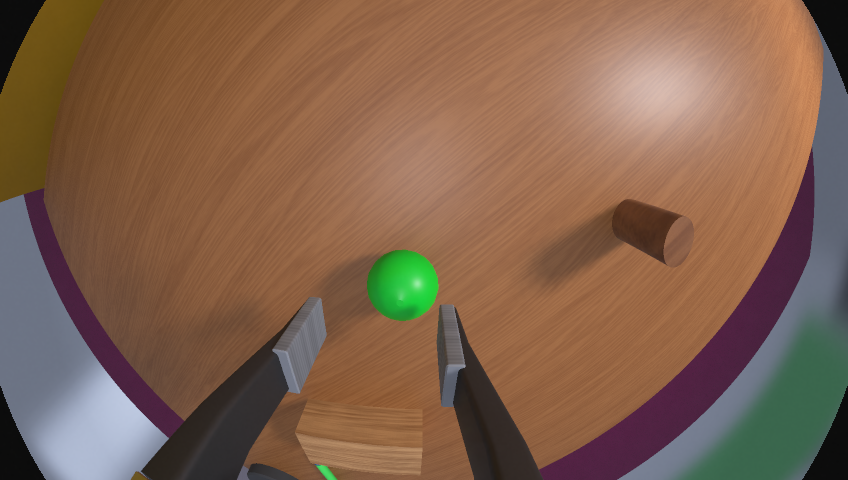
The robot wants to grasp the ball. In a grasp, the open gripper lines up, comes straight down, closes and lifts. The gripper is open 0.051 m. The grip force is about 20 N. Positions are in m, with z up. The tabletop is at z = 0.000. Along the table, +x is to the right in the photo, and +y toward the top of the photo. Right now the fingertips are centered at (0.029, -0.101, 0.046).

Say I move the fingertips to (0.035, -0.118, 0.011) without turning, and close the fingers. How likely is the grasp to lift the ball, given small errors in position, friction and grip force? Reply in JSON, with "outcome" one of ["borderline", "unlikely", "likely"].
{"outcome": "borderline"}

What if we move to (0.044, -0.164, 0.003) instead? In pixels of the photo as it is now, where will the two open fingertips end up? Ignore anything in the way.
(381, 361) and (455, 363)

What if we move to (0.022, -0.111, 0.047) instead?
(313, 336) and (422, 344)

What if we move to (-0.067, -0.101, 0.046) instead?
(182, 300) and (246, 313)

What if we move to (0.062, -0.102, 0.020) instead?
(401, 294) and (498, 296)
